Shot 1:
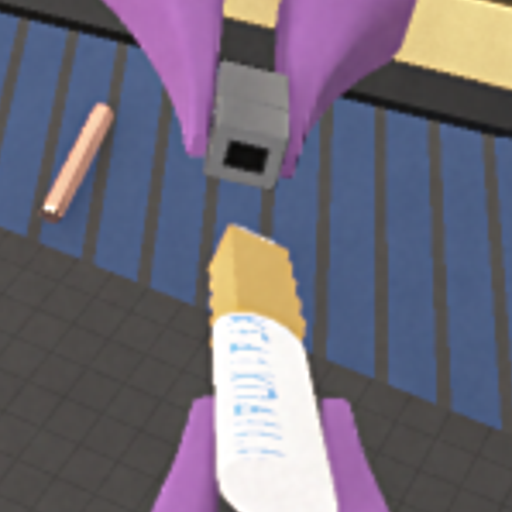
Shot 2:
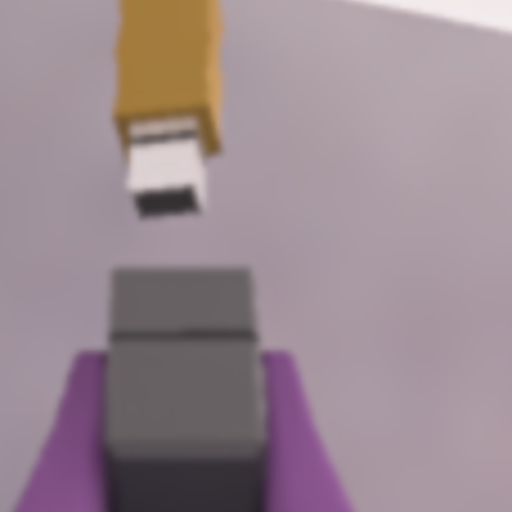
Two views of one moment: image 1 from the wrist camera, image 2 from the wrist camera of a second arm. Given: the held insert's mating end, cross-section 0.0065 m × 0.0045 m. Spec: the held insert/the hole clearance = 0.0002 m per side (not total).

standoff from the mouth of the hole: 22 mm
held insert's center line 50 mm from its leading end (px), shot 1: (260, 350)
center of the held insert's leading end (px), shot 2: (166, 201)
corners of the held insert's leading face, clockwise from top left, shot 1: (234, 223), (272, 240), (259, 266), (221, 249)
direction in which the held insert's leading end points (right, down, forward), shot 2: [-0.01, 0.84, -0.54]

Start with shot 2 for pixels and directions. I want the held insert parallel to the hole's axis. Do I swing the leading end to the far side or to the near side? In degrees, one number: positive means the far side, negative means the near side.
-17

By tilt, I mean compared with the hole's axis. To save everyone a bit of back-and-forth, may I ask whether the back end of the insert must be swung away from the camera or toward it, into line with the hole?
Away

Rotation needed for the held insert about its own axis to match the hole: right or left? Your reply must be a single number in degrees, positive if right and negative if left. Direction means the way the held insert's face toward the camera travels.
11

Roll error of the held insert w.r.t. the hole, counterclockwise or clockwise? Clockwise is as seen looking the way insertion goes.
clockwise
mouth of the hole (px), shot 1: (246, 157)

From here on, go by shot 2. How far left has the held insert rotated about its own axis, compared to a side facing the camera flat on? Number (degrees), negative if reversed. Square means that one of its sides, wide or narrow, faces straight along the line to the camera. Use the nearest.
12
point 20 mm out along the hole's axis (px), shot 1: (244, 220)
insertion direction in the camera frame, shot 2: [0.01, 0.65, -0.76]
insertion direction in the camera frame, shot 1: [0.02, -0.62, 0.79]

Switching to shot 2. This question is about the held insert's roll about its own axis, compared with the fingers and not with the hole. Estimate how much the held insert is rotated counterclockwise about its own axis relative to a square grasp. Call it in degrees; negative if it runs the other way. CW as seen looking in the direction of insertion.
-25

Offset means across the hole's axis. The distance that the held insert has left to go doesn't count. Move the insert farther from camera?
No

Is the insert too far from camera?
Yes
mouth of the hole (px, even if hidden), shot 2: (182, 313)
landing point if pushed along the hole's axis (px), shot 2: (167, 341)
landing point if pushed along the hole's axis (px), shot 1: (249, 174)

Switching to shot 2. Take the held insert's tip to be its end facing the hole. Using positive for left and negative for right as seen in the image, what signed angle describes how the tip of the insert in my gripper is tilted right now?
2°

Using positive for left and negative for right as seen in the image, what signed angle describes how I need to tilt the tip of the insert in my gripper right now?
-2°
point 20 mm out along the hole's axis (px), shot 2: (179, 187)
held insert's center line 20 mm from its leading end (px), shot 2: (170, 49)

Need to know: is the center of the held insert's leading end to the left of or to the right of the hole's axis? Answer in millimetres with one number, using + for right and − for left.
-1

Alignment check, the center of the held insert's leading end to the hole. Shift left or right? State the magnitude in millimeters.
right, 1 mm
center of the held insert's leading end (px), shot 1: (246, 245)
